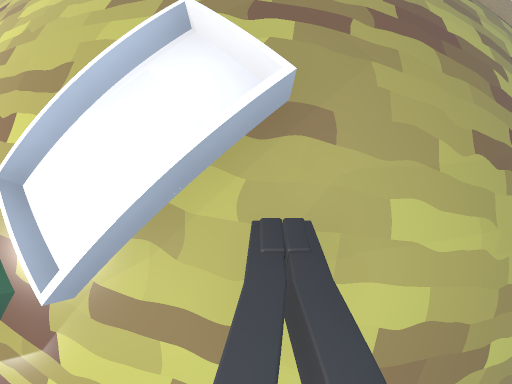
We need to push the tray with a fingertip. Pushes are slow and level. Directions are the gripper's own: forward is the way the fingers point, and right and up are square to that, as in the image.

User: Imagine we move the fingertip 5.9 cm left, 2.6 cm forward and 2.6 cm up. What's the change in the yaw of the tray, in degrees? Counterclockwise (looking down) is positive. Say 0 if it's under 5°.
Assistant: 0
